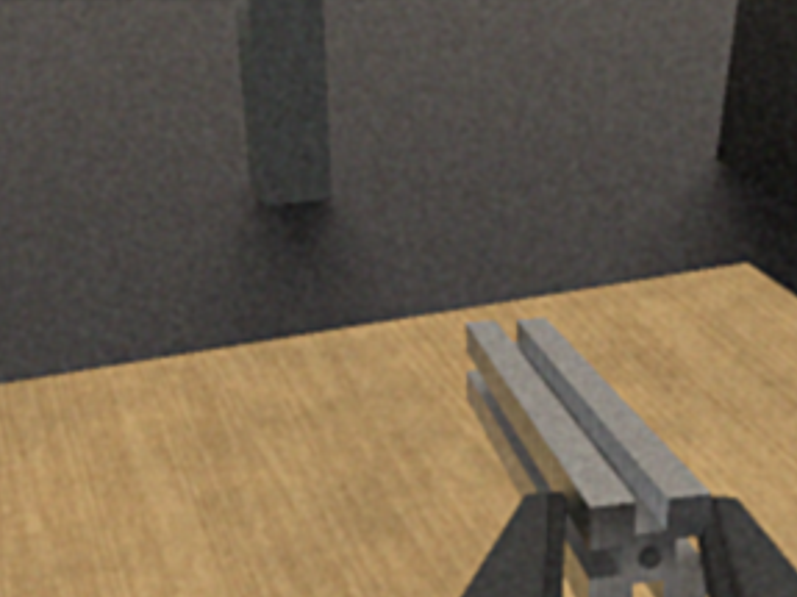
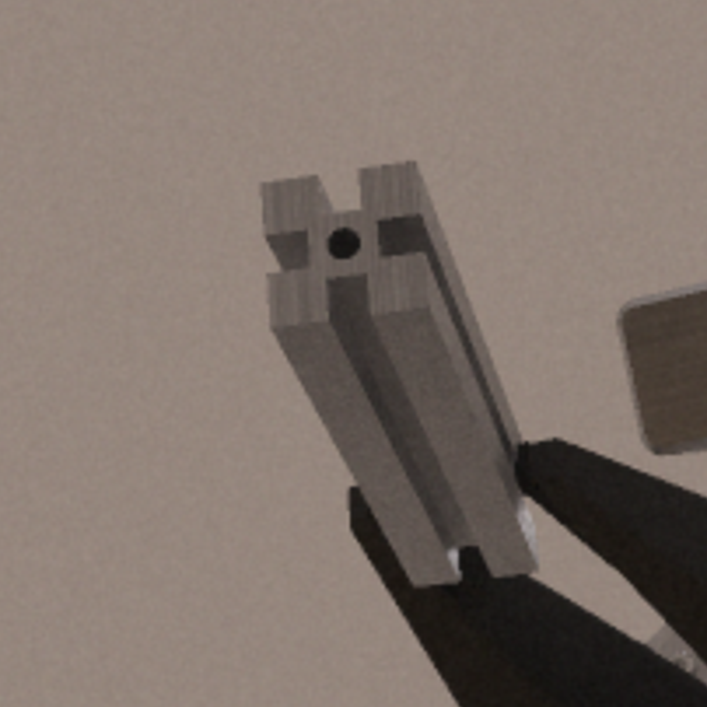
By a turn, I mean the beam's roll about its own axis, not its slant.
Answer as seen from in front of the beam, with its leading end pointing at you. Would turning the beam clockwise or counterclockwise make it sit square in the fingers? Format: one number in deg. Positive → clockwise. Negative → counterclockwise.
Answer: -1
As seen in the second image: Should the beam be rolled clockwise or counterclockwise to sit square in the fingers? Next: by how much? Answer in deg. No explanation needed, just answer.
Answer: 1° counterclockwise
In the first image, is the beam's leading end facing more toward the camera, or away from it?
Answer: away
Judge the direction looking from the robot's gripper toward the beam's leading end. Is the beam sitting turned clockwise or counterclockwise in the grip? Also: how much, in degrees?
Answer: 1° counterclockwise
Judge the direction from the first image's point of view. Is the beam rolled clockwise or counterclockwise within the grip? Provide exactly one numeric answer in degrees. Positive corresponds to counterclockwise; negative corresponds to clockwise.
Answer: +1
